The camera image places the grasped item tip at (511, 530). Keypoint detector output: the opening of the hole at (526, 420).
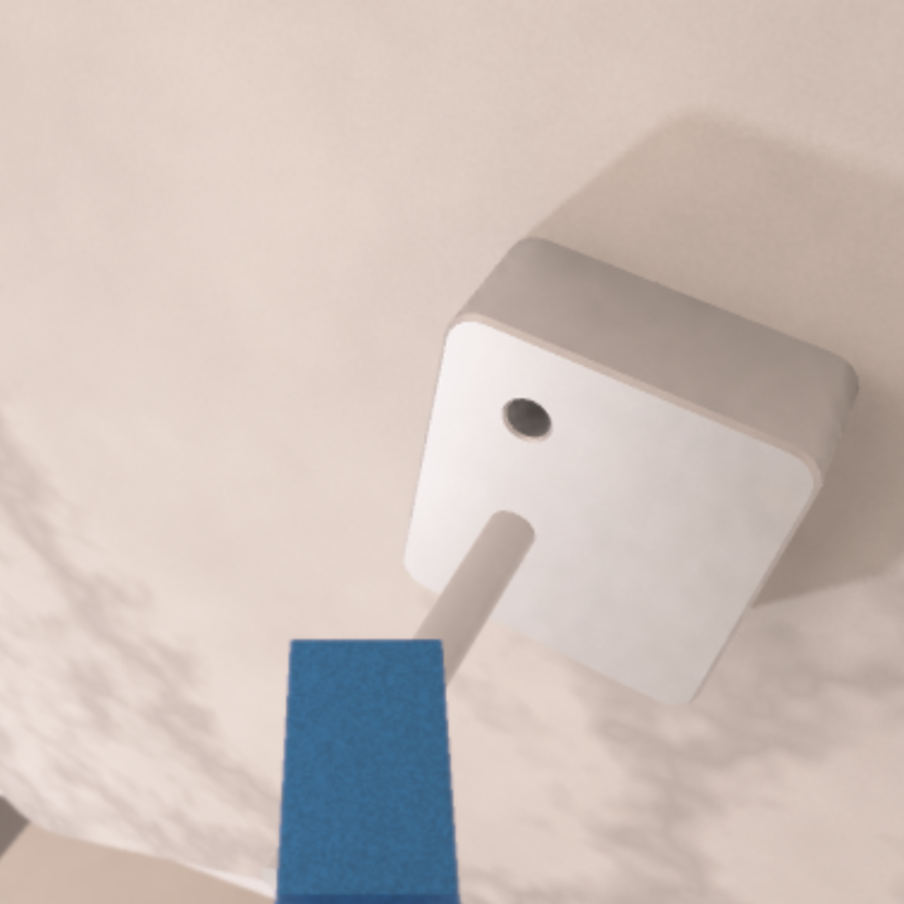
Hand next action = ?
Move the grasped item 5.9 mm left and 6.5 mm to the far side. Then slide it straight in.

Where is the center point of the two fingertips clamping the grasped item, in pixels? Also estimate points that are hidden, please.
(365, 708)

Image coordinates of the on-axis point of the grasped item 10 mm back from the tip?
(475, 588)

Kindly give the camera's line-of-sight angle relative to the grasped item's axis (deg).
50°

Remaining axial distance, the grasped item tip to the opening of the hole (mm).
23.4 mm

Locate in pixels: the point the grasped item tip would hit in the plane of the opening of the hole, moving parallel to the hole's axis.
(585, 414)

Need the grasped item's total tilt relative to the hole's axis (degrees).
1°
